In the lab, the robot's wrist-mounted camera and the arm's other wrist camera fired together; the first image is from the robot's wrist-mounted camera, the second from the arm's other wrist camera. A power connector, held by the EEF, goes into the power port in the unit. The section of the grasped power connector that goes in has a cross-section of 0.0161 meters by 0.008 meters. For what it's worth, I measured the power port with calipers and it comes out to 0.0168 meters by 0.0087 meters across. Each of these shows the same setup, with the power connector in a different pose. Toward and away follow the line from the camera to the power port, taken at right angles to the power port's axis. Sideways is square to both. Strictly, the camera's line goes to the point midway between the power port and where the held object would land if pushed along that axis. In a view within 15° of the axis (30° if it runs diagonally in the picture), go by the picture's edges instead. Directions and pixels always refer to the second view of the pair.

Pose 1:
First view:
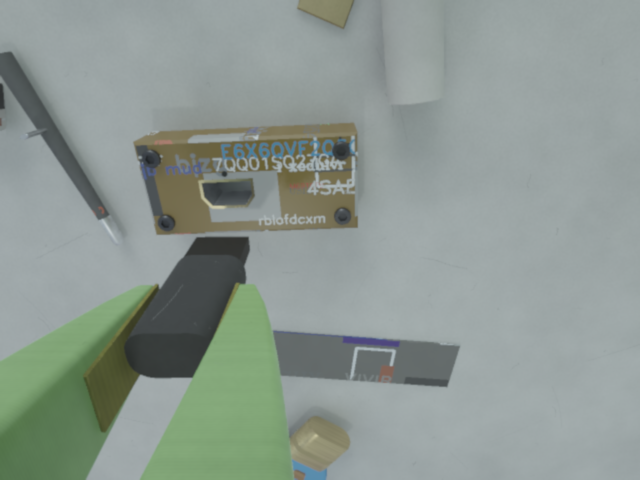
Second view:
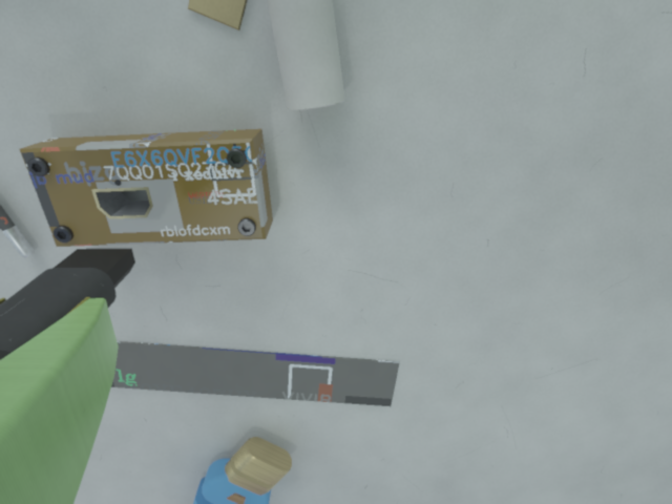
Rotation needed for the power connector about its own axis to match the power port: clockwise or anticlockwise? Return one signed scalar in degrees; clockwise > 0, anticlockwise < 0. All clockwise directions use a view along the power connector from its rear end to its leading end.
-1.6
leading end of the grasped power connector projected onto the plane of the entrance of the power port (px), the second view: [137, 232]
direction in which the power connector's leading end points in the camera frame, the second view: [0.01, -0.45, 0.89]

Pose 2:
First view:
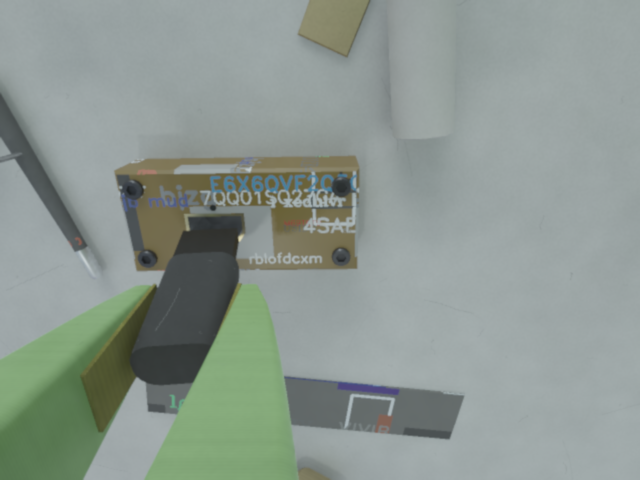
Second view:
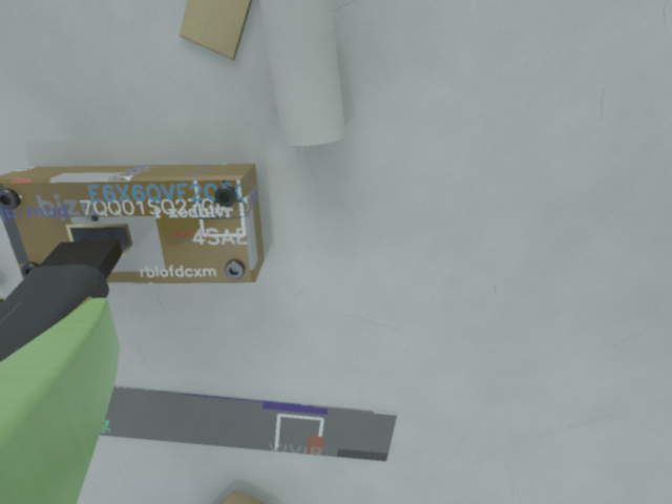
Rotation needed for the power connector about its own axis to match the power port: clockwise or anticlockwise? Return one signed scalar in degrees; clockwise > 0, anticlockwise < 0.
0.0
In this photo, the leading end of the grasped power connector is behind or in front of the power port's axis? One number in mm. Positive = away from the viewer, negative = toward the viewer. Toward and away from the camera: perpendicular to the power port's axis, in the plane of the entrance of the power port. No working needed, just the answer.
1.2
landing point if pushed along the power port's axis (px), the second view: [101, 246]
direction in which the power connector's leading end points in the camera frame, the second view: [-0.08, -0.54, 0.84]
